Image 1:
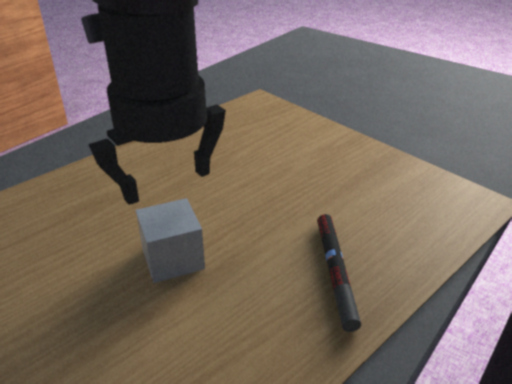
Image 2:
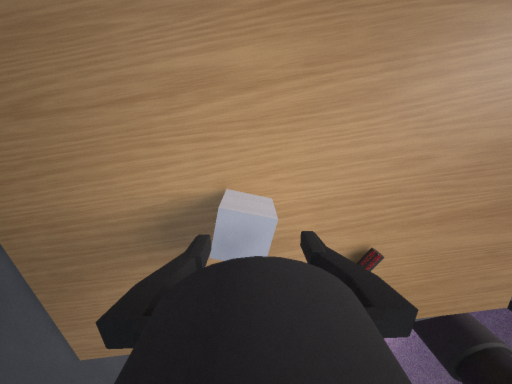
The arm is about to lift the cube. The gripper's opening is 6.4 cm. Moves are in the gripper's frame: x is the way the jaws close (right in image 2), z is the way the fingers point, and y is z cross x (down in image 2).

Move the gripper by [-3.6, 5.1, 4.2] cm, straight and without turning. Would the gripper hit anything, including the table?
Yes.

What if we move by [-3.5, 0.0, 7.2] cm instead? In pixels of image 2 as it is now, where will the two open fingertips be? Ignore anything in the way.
[192, 204] and [252, 202]

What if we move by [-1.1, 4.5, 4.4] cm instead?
[214, 255] and [276, 253]
